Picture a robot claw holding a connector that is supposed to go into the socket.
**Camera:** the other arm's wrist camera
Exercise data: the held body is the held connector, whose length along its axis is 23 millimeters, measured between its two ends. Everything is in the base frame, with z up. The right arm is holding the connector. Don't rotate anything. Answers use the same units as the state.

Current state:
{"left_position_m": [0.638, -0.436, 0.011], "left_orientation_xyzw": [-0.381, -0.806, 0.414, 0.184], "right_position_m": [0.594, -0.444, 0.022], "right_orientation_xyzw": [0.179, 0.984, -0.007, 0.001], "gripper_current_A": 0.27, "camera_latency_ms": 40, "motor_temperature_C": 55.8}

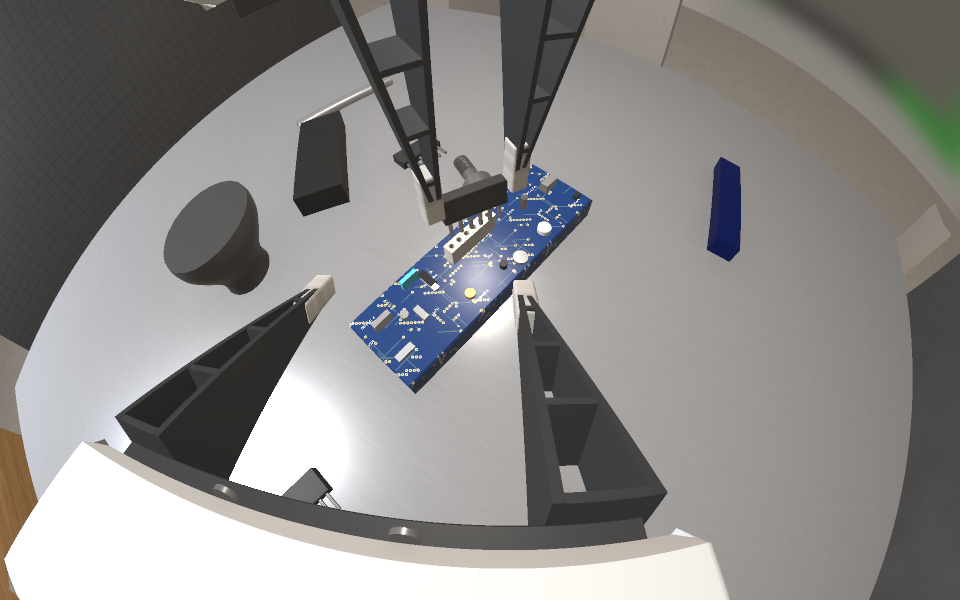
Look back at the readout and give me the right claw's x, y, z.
[0.594, -0.444, 0.022]
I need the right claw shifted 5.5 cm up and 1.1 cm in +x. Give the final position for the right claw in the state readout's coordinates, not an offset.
[0.605, -0.444, 0.077]
